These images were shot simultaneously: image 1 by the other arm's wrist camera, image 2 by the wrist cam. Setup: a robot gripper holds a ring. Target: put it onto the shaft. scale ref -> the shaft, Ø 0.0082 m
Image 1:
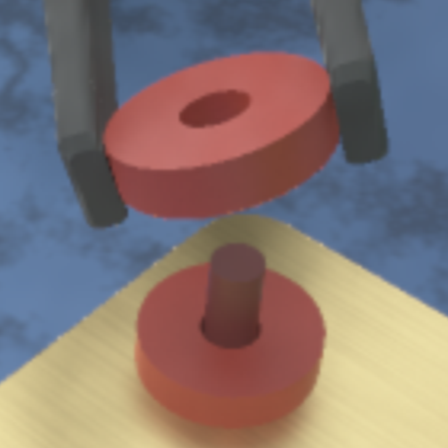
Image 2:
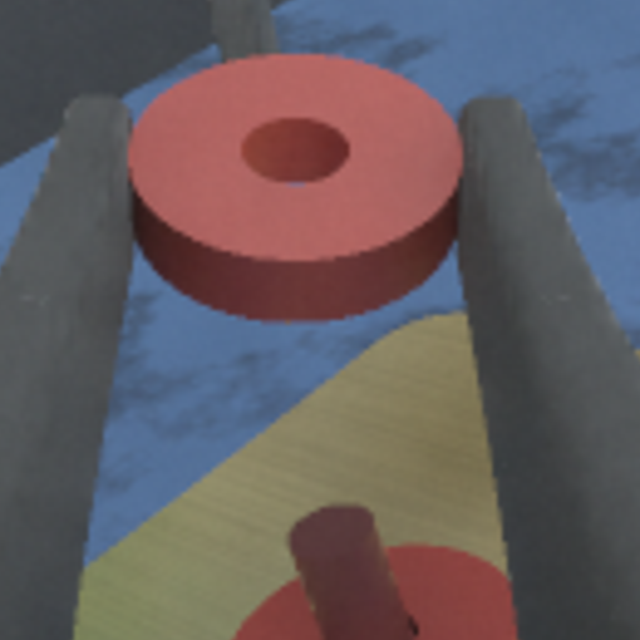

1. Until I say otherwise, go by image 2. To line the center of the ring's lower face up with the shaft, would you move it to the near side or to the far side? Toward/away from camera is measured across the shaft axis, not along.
near side

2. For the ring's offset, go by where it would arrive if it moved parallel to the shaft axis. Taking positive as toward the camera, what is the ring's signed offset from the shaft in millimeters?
-8.7 mm

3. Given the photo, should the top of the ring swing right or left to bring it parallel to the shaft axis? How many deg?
left, 13.3°

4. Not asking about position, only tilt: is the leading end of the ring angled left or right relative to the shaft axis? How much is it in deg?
left, 13.3°

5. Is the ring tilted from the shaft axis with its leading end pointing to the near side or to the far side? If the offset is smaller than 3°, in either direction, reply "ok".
far side

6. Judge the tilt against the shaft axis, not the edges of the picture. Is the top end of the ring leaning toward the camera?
Yes
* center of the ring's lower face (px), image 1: (227, 159)
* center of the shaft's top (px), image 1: (237, 262)
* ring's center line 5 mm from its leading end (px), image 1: (218, 124)
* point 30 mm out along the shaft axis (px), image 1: (257, 92)
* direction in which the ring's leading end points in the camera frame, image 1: [0.31, 0.75, 0.58]
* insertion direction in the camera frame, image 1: [0.04, 0.62, 0.78]
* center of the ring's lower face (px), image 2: (295, 214)
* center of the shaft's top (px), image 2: (330, 531)
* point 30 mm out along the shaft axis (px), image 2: (232, 249)
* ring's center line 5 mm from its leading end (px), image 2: (295, 170)
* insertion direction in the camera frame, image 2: [0.28, 0.93, 0.26]
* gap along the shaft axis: 27.1 mm
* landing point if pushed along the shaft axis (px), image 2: (376, 460)
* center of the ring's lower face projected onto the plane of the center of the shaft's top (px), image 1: (212, 310)

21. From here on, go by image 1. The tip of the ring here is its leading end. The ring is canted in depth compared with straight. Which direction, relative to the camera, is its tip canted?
Toward the camera

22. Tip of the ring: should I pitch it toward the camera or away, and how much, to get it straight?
Away, 11.2°

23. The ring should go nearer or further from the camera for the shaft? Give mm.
Further, 10.1 mm.
